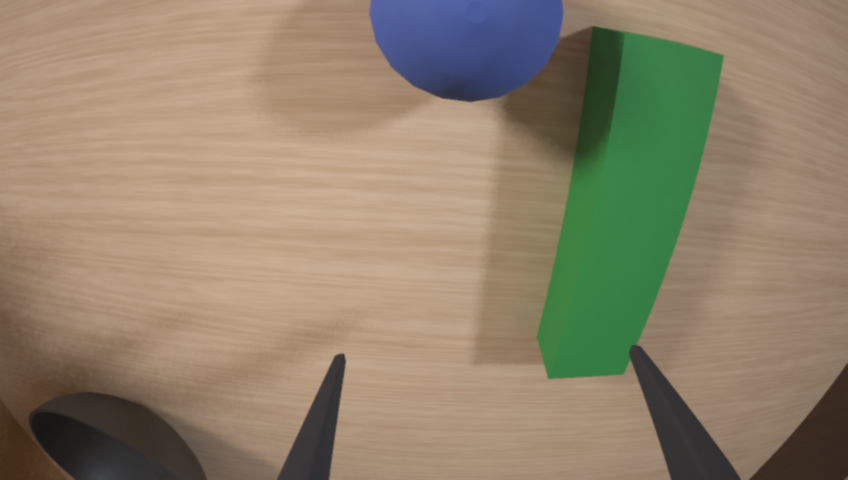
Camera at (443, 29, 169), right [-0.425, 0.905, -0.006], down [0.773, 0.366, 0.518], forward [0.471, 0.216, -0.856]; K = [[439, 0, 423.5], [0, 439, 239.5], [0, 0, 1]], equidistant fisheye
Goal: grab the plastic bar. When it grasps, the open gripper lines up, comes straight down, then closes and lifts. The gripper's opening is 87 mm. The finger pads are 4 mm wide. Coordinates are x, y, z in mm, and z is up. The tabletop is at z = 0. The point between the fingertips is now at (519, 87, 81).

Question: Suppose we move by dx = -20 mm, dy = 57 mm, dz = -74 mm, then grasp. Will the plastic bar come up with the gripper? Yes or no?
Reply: Yes
